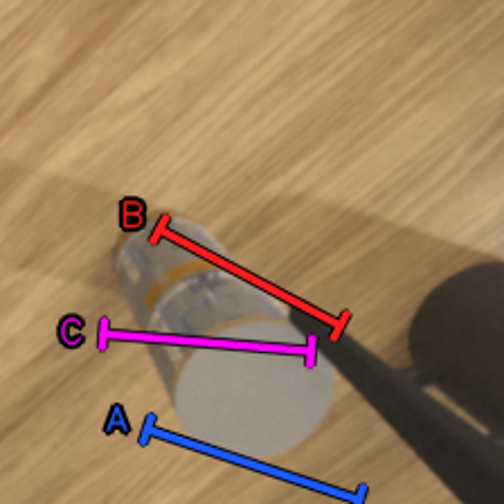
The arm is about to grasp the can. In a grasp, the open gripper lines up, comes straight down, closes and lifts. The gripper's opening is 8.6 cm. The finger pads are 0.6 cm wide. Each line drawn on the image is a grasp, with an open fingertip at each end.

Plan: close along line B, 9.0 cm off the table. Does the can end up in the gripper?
No
